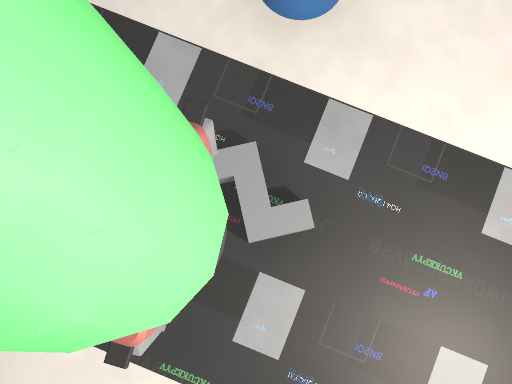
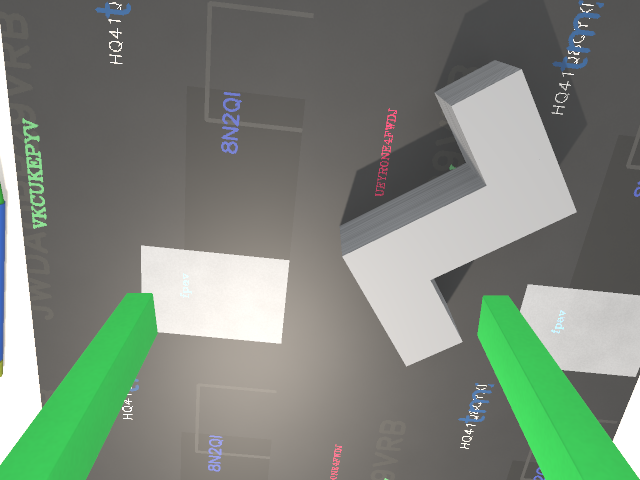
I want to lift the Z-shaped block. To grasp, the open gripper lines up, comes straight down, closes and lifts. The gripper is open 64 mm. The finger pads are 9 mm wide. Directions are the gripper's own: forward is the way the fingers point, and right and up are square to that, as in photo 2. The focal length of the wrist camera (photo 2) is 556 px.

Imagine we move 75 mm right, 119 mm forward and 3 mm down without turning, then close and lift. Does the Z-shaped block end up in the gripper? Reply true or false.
true
